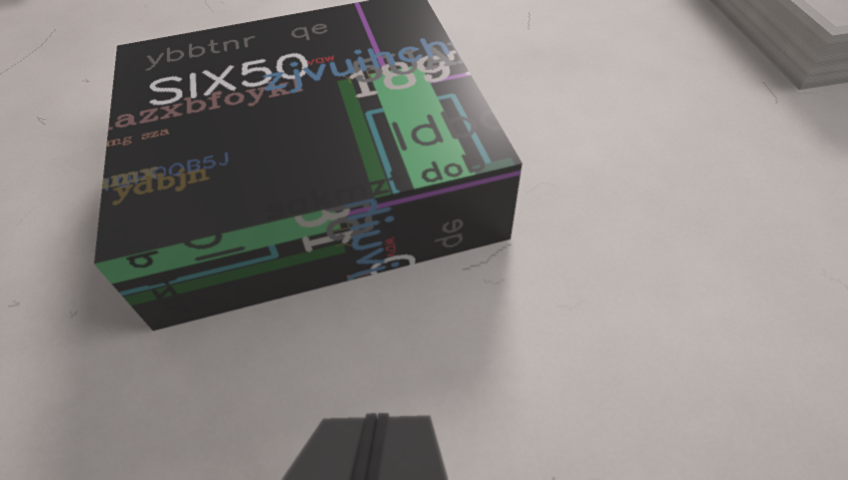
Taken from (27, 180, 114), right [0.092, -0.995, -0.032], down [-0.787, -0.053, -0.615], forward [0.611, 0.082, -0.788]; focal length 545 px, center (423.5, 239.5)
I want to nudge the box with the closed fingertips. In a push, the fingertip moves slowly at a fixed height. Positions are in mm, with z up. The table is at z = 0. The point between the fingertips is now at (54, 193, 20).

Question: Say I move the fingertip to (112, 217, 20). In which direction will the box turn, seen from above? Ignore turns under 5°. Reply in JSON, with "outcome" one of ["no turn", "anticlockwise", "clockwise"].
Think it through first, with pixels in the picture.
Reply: The push goes from (379, 449) to (314, 191).
In the picture, it goes mostly up.
The center of mass is at (305, 138). Projected to the push's height, it's at (300, 120).
The push's line passes through the center of mass.
Pushing up, through the center of mass, slides it with almost no turn.
Answer: {"outcome": "no turn"}

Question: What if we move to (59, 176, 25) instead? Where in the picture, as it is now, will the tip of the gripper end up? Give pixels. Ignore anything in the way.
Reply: (483, 419)

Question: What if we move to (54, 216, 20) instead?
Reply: (249, 438)

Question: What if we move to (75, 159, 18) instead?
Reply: (572, 358)
